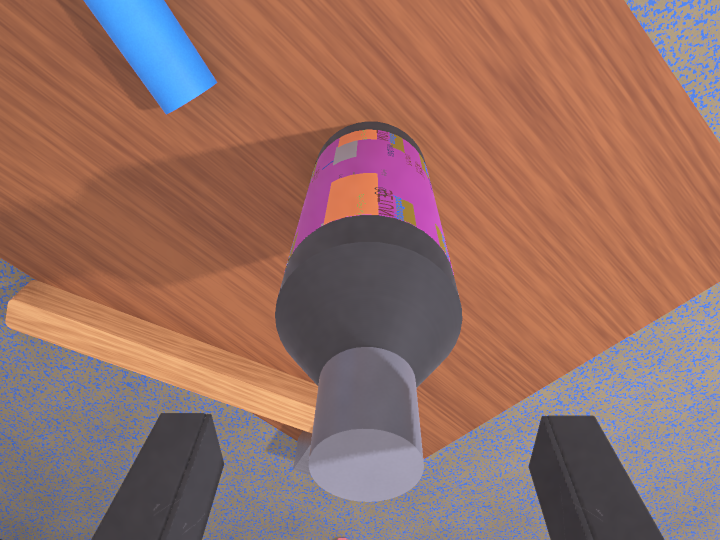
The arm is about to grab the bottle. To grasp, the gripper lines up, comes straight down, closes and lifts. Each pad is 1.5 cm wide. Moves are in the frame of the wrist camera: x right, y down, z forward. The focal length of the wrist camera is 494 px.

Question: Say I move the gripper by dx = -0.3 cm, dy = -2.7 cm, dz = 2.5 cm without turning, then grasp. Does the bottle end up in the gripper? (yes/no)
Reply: no

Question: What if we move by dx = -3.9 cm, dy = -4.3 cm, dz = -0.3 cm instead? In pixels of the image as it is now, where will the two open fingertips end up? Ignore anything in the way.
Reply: [16, 223] and [336, 221]
